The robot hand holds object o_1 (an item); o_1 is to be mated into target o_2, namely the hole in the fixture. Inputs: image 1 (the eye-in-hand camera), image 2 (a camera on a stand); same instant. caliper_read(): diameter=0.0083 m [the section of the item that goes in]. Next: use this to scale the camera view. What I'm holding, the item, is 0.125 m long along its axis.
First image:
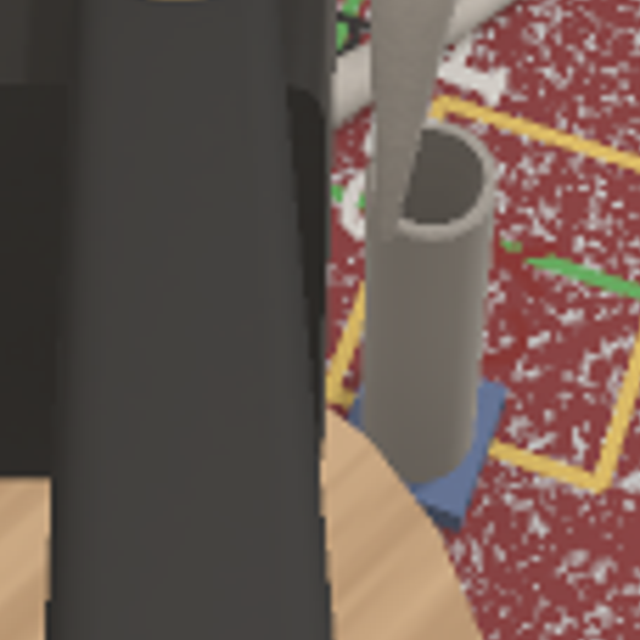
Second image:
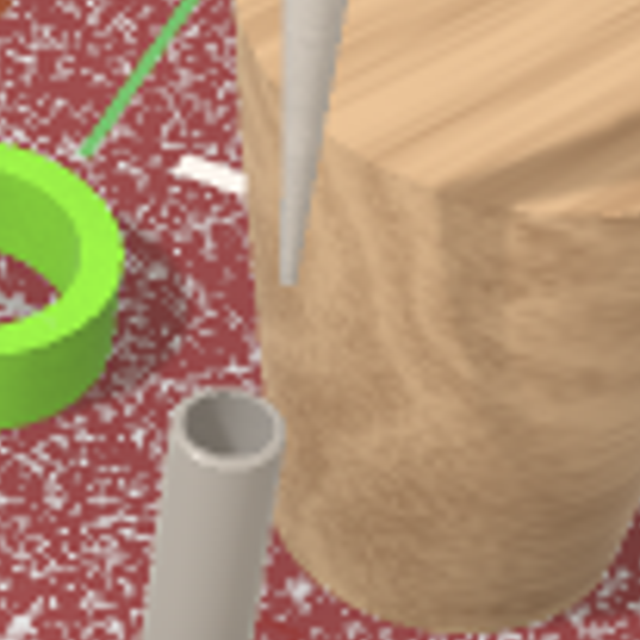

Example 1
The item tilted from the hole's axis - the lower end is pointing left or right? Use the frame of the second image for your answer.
right

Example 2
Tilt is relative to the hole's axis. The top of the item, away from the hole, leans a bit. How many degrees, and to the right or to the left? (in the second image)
3° to the left

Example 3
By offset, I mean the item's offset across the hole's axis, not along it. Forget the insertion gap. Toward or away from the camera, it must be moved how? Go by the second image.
Toward the camera

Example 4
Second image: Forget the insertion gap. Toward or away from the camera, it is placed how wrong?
Too far away from the camera

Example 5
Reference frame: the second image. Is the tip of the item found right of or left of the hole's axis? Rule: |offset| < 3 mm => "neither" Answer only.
right

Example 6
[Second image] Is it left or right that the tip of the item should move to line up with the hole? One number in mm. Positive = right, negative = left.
-4

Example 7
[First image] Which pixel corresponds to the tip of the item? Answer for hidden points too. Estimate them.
(384, 233)

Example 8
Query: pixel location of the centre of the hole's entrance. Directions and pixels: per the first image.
(431, 177)

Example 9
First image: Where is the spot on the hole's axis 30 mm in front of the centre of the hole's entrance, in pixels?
(441, 1)

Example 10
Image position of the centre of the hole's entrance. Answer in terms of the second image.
(229, 425)

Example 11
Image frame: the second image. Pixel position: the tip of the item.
(288, 281)

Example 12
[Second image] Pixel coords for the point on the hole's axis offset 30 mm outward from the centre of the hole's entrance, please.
(262, 206)

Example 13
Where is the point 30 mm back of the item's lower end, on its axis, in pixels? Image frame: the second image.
(310, 55)

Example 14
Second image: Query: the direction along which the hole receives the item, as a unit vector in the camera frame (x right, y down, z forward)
[-0.09, 0.68, 0.72]

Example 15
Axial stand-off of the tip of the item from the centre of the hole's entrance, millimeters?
11 mm

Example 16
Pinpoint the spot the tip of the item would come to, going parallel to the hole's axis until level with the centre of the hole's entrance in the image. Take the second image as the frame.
(276, 357)

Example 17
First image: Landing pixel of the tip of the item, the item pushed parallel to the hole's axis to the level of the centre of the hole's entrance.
(382, 290)

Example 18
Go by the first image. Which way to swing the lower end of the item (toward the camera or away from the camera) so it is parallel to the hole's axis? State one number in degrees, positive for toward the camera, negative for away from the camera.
0
